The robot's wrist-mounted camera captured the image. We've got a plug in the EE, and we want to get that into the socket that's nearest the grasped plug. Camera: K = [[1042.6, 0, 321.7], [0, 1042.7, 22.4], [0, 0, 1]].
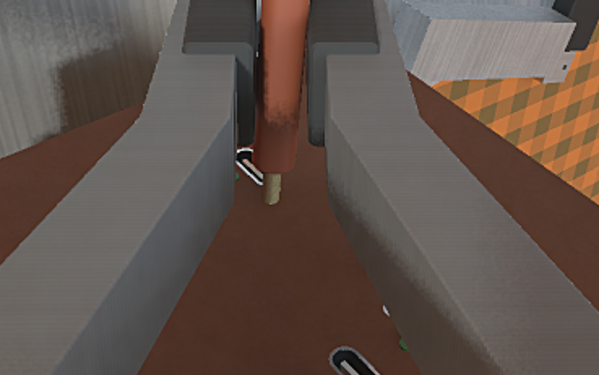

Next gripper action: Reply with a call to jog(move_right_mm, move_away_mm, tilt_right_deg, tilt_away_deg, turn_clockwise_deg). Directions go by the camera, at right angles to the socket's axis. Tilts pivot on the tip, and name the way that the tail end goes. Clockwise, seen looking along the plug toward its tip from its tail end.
jog(-2.2, 4.8, -3, -1, -37)
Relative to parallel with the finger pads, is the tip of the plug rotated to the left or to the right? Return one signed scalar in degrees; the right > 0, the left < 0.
-4
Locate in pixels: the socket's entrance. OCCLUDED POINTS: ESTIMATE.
[256, 167]
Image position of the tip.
[270, 186]
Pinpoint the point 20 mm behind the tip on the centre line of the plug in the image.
[279, 77]
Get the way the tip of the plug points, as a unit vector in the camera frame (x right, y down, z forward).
[-0.08, 0.85, 0.52]
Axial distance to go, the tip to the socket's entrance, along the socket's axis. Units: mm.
0 mm
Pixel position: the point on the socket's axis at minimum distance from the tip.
[256, 165]
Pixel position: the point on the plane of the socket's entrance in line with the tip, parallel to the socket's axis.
[270, 188]
